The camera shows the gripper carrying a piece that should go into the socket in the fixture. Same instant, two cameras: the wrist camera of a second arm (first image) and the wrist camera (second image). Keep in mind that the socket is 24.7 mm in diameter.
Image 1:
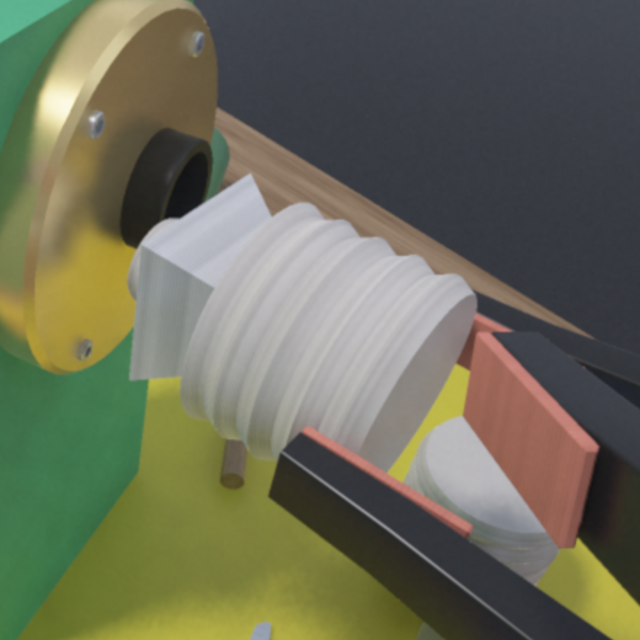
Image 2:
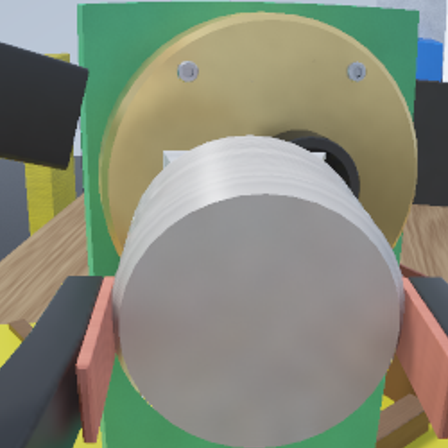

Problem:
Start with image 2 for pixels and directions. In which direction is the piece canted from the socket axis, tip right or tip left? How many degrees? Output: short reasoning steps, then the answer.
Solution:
Tip at [241, 216]
50 mm back along its center line: [254, 292]
If it were straight, that would be at [304, 291]
The difference has a component of 48.6 px left
At about 4.9 px/mm, that's 48.6 / 4.9 = 9.9 mm
Its rear end leans asin(9.9 / 50) = 11° that way, so its tip points right
Answer: right, 11°
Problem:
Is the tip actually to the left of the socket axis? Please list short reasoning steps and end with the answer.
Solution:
Tip at [241, 216], socket at [308, 192]
Gap along the axis ≈ 2.2 mm
Pushed straight in, it lands at [238, 213]
Its miss has a component of 68.8 px left
Scale that way ≈ 3.62 px/mm
Offset = 68.8 / 3.62 = 19.0 mm
Answer: yes
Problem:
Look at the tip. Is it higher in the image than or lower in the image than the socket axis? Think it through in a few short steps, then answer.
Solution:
Tip at [241, 216], socket at [308, 192]
Gap along the axis ≈ 2.2 mm
Pushed straight in, it lands at [238, 213]
Its miss has a component of 17.7 px toward the bottom of the picture
Scale that way ≈ 3.63 px/mm
Offset = 17.7 / 3.63 = 4.9 mm
Answer: lower
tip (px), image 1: [156, 259]
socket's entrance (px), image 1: [185, 201]
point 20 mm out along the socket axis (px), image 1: [260, 228]
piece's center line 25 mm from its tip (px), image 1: [242, 308]
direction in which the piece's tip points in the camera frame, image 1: [-0.76, -0.48, 0.43]
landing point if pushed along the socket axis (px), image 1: [147, 256]
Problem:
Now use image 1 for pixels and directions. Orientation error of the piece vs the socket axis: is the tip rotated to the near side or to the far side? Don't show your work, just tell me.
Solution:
far side
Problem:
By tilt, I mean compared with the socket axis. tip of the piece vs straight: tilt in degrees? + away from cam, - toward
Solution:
+9°
